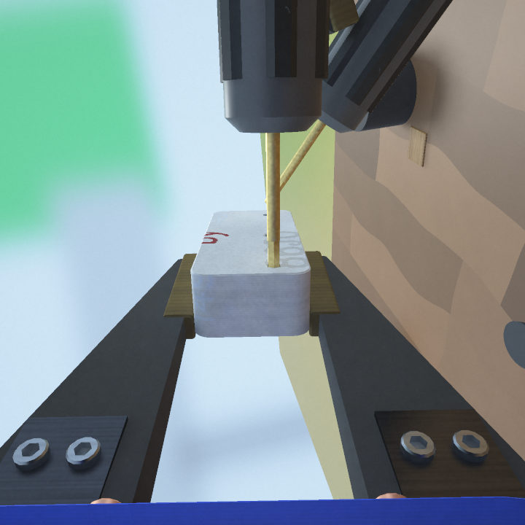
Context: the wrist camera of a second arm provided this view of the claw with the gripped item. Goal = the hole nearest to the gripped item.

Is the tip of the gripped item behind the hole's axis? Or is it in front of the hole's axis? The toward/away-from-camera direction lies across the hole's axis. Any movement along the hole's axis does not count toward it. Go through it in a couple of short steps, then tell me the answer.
Tip at (267,203), hole at (267,214)
Gap along the axis ≈ 2.9 mm
Pushed straight in, it lands at (267,211)
Its miss has a component of 3.7 px away from the viewer
Scale that way ≈ 0.64 px/mm
Offset = 3.7 / 0.64 = 5.8 mm
So: Behind
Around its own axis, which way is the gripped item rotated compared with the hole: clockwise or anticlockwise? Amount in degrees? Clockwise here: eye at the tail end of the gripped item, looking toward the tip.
Can't tell exactly from this view: somewhere between 16° clockwise and 39° anticlockwise. I'd look again from closer, or from another side.
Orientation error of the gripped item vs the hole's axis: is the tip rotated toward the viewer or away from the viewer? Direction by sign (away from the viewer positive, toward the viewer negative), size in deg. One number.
9
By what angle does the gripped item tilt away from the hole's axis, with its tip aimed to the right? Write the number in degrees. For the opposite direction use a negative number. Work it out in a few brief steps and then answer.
Tip at (267,203)
50 mm back along its center line: (352,77)
If it were straight, that would be at (265,51)
The difference has a component of 85.9 px to the right
At about 3.14 px/mm, that's 85.9 / 3.14 = 27.4 mm
Its tail end leans asin(27.4 / 50) = 33° that way, so its tip points to the left
So: -33
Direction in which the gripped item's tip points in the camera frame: [-0.53, 0.74, 0.41]
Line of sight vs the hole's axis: 77°
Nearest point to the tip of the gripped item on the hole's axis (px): (267,206)
